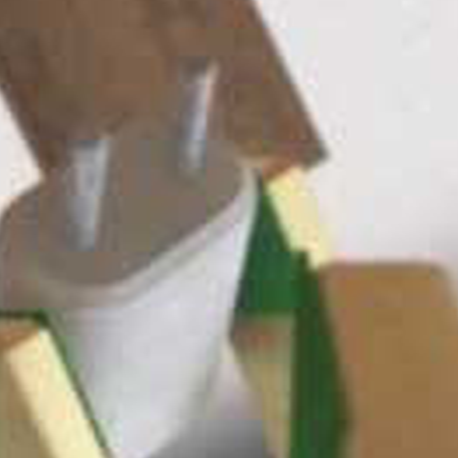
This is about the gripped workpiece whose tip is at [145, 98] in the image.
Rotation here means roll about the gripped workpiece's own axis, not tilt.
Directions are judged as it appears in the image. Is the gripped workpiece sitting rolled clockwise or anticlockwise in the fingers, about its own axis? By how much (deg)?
3° anticlockwise
